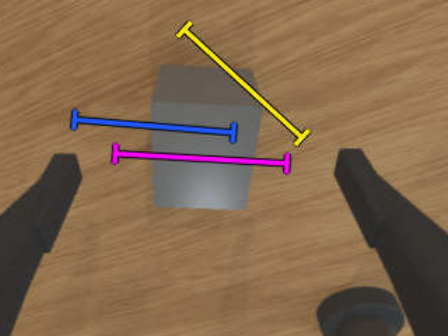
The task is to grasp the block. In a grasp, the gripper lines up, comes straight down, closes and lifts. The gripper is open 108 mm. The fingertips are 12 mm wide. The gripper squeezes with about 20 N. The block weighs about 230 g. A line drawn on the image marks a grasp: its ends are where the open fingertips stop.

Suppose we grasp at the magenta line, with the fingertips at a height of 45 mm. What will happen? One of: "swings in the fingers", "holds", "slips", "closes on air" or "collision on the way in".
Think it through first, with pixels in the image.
Open fingertips: (115, 153) and (287, 163)
Way in: clear.
The fingers overlap it by 5 mm from their tips.
Width at the pads: 61 mm
Once gripped, the pads press on it head-on.
Weight: about 230 g
Center of mass: (203, 137), 2 mm horizontally from the middle of where it's gripped
The pads can hold that.
Answer: holds
